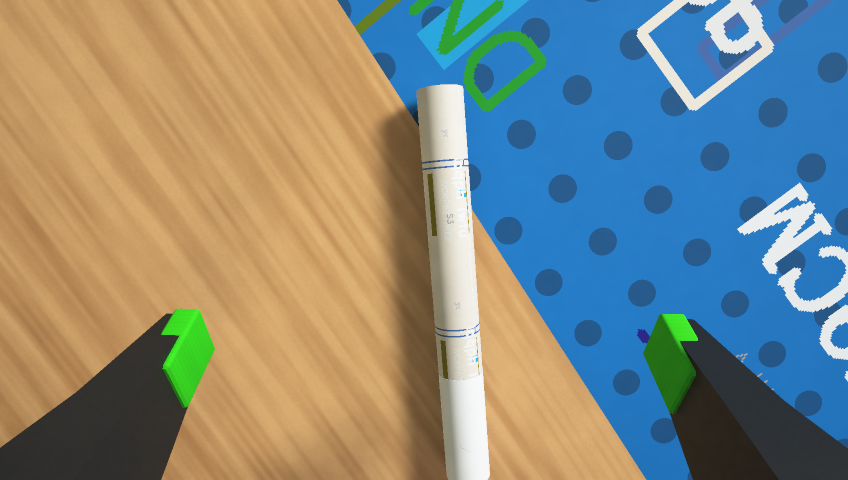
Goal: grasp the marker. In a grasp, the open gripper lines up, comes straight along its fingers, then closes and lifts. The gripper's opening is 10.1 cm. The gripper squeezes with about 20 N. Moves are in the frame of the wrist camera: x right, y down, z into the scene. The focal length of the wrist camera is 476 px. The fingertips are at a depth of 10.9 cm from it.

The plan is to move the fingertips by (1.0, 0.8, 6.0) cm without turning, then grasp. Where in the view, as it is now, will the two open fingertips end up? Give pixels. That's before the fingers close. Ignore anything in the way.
(311, 321) and (596, 324)

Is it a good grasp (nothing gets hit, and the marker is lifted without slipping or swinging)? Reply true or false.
true
